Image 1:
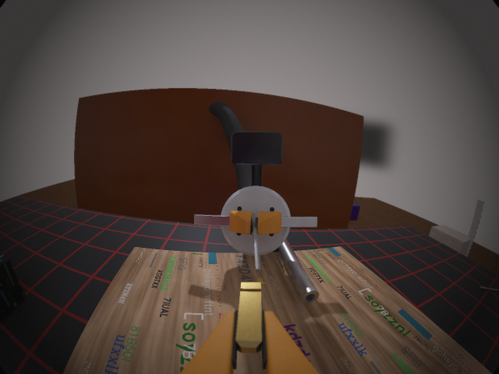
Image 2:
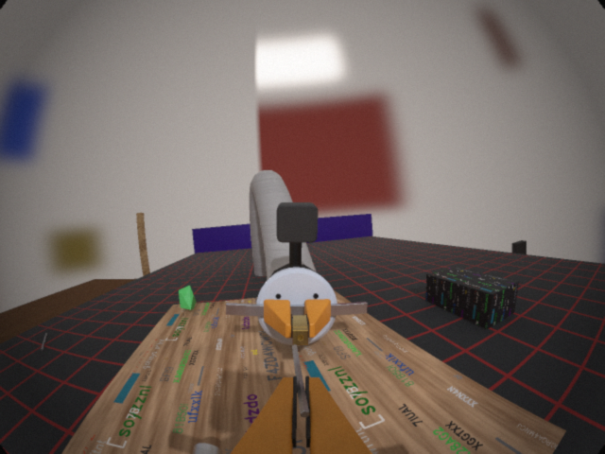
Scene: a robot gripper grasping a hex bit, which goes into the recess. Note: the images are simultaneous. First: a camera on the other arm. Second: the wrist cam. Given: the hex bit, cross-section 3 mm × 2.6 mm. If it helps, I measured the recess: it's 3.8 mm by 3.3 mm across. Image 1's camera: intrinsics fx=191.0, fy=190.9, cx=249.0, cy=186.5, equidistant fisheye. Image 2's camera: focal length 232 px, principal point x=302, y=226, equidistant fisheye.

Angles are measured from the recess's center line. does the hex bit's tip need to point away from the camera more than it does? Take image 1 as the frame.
no
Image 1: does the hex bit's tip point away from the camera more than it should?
yes
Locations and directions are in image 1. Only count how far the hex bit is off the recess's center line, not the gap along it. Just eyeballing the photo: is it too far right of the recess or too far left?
It's too far right.
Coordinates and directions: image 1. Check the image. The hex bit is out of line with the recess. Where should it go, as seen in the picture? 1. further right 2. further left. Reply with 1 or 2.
2
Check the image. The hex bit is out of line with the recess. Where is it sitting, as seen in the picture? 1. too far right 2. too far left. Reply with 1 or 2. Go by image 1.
1
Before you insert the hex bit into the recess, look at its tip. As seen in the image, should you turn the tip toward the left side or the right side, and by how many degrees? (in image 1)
The left side, 3 degrees
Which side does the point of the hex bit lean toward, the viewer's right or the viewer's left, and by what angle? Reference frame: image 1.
The viewer's right, 3°
